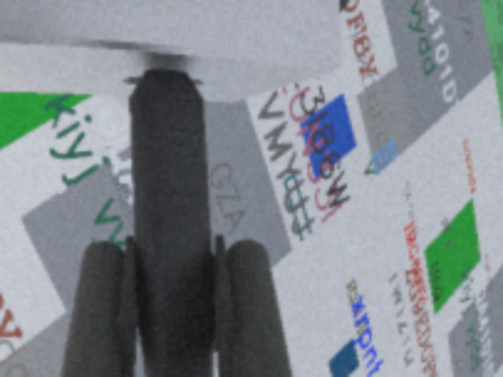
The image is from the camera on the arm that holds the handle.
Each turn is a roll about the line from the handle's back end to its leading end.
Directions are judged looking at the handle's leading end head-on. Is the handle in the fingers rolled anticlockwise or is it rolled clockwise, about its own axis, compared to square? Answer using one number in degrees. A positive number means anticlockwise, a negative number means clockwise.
23
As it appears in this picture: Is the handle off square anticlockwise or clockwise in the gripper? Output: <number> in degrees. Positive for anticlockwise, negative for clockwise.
-23
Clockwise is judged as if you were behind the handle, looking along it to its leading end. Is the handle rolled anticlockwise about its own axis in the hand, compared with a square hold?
No
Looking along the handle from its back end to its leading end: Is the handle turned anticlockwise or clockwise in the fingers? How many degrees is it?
Clockwise, 23 degrees
